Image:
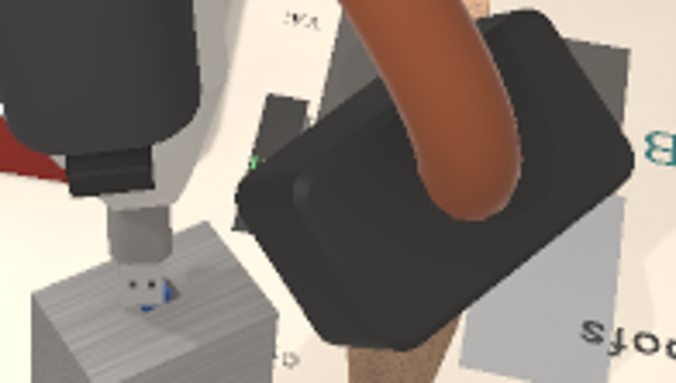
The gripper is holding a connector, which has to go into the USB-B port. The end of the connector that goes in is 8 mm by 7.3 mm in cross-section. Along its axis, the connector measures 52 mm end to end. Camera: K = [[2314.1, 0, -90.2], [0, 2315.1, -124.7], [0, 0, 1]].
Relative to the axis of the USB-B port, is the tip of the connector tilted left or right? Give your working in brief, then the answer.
Tip at (141, 293)
10 mm back along its center line: (140, 253)
If it were straight, that would be at (143, 258)
The difference has a component of 3.3 px left
At about 5.37 px/mm, that's 3.3 / 5.37 = 0.6 mm
Its rear end leans asin(0.6 / 10) = 3° that way, so its tip points right
Final answer: Right
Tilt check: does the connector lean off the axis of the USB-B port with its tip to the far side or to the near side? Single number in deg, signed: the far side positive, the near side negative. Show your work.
If it were straight, the connector would be seen about 39° from end-on
It's seen about 46° from end-on
Its rear end leans 46 - 39 = 7° to the far side, so its tip points to the near side
Final answer: -7
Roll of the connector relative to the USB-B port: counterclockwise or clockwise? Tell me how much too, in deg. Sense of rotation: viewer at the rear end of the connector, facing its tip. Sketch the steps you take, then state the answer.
Across its tip, its midline runs from (120, 294) to (163, 292)
Matched to the USB-B port, that would run from (123, 300) to (160, 285)
So it's rolled about 27° clockwise
Final answer: Clockwise, 27 degrees
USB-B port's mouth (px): (152, 290)
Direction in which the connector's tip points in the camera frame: [0.08, 0.83, 0.55]
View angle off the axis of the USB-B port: 39 degrees
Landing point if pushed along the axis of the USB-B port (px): (141, 295)
